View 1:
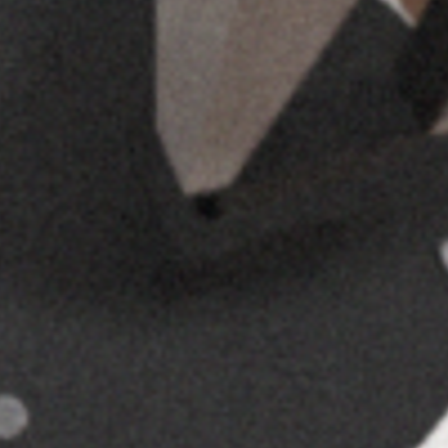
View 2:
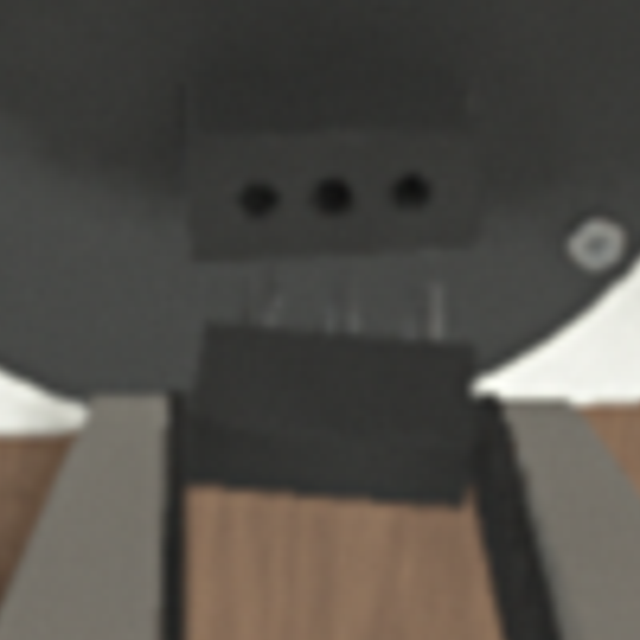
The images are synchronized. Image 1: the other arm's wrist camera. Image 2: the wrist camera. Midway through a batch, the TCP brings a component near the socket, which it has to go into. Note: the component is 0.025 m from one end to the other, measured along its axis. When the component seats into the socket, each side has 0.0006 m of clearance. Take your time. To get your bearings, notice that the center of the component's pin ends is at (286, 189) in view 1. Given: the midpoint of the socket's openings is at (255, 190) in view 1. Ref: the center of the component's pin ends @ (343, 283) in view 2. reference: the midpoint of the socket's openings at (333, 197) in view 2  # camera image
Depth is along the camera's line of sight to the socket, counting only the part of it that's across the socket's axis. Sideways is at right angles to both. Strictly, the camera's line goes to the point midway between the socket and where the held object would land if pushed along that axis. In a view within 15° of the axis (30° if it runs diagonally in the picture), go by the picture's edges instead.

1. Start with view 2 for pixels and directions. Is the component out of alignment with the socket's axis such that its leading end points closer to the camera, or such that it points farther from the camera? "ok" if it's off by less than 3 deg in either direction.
closer
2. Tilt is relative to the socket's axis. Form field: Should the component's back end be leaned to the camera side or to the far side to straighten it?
The back end should be leaned 6° to the camera side.
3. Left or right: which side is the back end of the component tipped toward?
Left
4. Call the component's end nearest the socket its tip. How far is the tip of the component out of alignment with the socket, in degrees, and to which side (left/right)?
8 degrees, right
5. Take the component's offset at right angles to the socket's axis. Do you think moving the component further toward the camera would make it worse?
No
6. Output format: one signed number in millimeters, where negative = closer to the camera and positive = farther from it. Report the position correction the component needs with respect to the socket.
-5
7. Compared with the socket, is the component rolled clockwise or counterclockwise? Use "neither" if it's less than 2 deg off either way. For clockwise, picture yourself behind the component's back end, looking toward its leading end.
clockwise
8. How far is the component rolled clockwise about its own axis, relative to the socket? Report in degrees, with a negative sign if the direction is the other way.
+4
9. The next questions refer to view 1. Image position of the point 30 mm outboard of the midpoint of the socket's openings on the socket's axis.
(306, 85)
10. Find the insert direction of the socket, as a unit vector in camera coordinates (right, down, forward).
[-0.12, 0.56, 0.82]
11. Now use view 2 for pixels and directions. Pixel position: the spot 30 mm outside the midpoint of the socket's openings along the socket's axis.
(359, 371)
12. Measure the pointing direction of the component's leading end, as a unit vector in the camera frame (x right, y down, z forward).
[0.10, -0.63, 0.77]
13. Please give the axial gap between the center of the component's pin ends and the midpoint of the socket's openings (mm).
9
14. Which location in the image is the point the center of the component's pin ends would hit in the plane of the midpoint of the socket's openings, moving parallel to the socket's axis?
(337, 238)
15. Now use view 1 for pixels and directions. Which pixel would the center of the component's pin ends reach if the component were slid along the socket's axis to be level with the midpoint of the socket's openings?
(271, 217)
